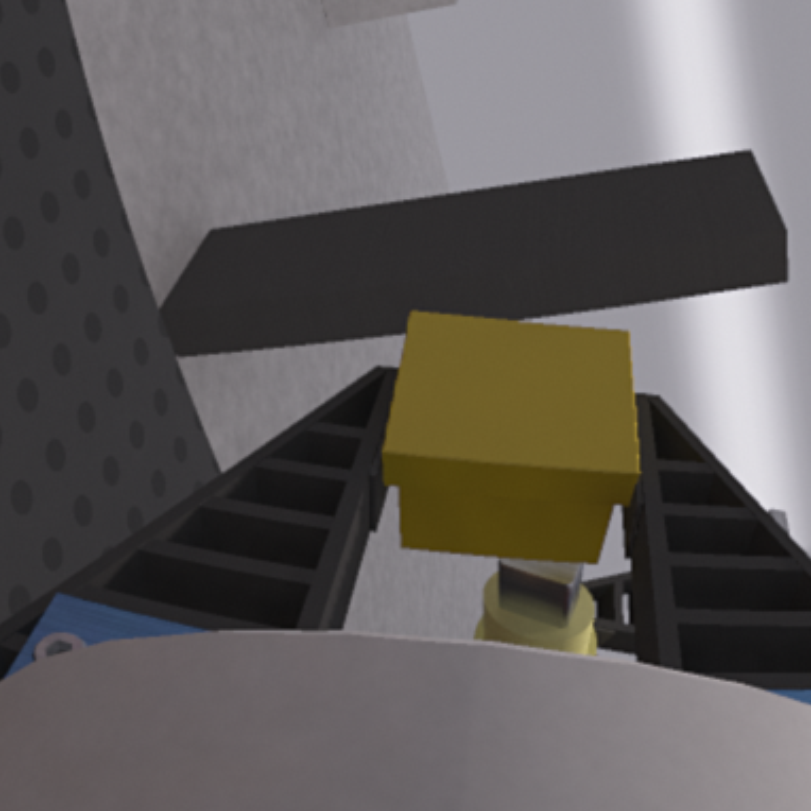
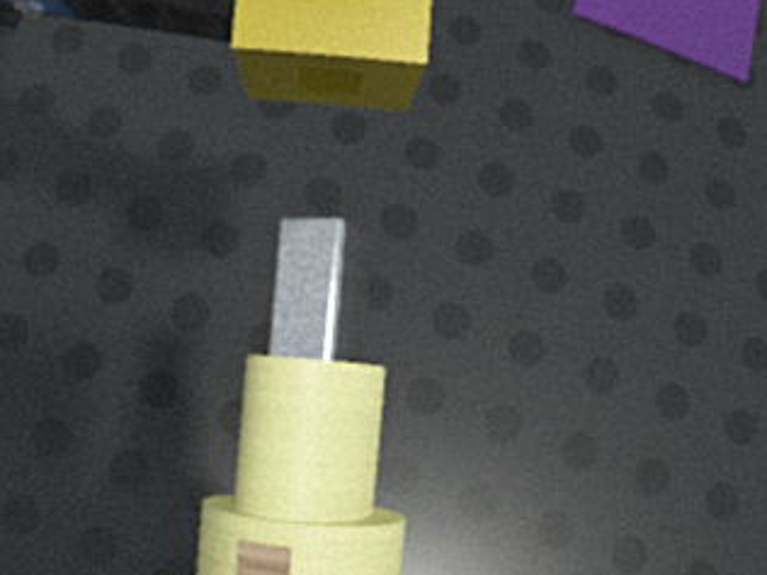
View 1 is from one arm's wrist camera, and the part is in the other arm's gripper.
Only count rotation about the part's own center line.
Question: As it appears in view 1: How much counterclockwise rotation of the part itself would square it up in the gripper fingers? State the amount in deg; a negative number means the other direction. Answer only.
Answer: 18
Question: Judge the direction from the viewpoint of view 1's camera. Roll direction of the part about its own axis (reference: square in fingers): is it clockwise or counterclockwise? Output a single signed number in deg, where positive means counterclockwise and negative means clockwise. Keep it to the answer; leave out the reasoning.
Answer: -18
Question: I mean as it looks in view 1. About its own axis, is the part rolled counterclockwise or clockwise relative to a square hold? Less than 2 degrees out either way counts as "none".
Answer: Clockwise
